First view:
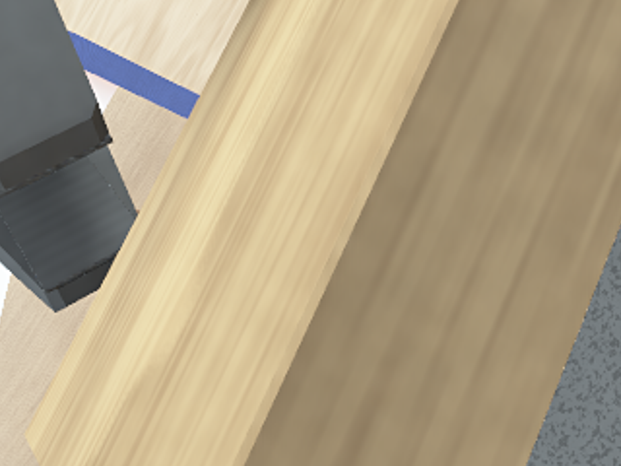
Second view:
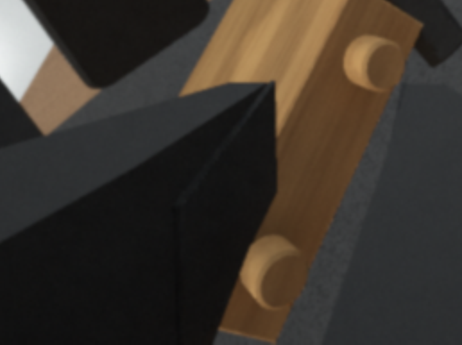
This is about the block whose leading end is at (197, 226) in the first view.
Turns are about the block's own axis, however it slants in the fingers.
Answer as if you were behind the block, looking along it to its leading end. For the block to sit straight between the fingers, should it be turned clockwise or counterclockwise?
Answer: counterclockwise

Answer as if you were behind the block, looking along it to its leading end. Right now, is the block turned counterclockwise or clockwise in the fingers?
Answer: clockwise

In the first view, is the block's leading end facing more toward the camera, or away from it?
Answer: away
